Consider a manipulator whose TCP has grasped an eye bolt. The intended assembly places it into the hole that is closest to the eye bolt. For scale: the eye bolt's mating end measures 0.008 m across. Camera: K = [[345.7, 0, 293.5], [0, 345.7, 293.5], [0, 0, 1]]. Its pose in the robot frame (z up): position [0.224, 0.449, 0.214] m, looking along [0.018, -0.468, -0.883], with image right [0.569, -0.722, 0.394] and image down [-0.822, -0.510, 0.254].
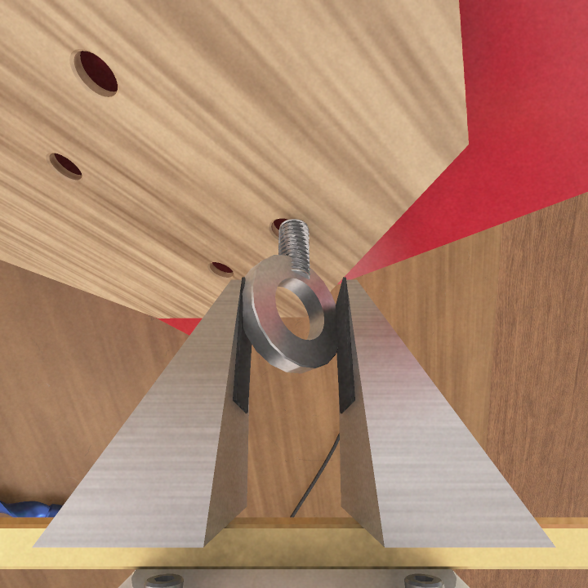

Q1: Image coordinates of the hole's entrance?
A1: (286, 231)
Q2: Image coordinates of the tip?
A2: (293, 228)
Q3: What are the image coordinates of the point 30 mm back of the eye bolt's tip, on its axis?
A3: (293, 331)
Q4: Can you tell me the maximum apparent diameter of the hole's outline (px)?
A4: 32 px
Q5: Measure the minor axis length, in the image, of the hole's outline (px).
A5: 21 px
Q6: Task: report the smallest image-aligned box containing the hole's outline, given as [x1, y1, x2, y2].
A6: [270, 219, 301, 242]
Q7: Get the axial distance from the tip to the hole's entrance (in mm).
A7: 1 mm
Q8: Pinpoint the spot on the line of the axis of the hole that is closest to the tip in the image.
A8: (284, 235)
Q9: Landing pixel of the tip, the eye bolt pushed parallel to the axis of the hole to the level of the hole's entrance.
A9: (295, 224)
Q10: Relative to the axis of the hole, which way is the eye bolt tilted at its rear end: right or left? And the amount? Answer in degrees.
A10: Right, 14.0°
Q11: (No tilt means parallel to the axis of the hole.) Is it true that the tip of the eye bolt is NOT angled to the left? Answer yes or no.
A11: no
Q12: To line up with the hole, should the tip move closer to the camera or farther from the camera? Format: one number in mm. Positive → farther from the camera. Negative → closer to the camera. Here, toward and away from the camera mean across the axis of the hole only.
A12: 4
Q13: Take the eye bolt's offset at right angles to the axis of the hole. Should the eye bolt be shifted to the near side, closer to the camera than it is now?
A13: No
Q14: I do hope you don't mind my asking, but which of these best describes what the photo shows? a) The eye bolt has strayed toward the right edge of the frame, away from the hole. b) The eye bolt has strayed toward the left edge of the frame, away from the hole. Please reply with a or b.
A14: a
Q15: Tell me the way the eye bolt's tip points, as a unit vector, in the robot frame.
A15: [0.71, 0.19, -0.68]
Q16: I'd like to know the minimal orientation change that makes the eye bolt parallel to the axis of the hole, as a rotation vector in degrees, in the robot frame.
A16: [-6, -9, -9]
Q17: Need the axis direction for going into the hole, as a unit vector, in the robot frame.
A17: [0.83, 0.00, -0.56]
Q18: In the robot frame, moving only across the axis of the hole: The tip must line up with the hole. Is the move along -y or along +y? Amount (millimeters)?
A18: 0 mm
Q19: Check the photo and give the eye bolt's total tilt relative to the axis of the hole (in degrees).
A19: 14.3°
